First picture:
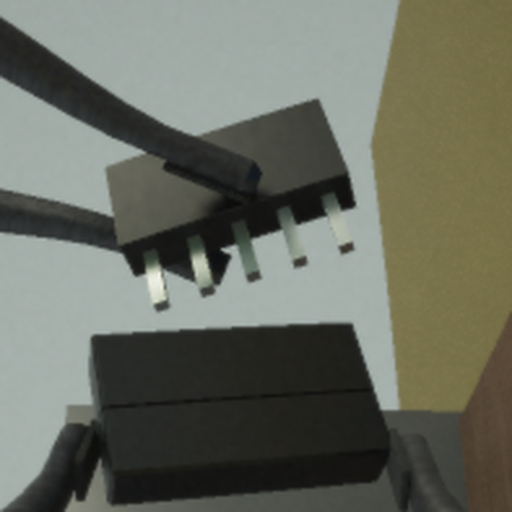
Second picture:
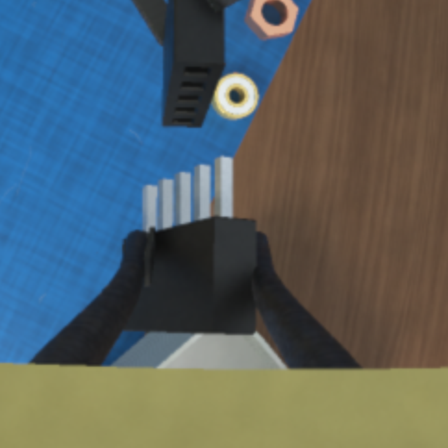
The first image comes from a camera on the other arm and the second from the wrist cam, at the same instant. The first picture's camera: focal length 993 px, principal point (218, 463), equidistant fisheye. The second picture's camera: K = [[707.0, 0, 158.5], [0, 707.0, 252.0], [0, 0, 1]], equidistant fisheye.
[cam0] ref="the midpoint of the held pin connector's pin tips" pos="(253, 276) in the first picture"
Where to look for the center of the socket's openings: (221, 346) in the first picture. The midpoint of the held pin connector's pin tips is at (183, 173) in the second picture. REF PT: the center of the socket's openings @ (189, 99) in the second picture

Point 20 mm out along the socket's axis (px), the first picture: (199, 252)
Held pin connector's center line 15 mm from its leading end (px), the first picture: (235, 213)
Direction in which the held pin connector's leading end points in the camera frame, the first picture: [0.19, 0.84, -0.50]
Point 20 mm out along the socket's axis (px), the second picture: (188, 196)
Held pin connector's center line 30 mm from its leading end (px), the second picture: (181, 318)
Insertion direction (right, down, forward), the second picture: [0.02, -0.99, 0.10]
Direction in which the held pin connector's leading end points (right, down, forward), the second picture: [0.02, -0.99, 0.10]
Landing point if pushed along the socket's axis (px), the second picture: (183, 110)
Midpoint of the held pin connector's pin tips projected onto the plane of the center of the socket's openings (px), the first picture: (271, 341)
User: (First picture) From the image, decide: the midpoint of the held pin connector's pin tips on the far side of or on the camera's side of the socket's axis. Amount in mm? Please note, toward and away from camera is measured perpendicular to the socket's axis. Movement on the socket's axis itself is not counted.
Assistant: Far side, 2.2 mm
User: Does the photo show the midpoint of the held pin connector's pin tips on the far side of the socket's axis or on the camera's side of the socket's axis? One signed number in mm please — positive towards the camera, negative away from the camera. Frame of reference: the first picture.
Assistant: -2.2
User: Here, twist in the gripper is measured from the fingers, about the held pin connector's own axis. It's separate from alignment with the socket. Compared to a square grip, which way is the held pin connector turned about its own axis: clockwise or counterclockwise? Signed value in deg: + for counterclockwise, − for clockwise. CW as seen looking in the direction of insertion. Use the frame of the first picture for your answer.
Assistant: -29.2
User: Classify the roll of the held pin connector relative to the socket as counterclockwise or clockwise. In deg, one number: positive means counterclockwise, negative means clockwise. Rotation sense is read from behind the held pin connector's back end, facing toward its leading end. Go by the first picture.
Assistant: -23.6
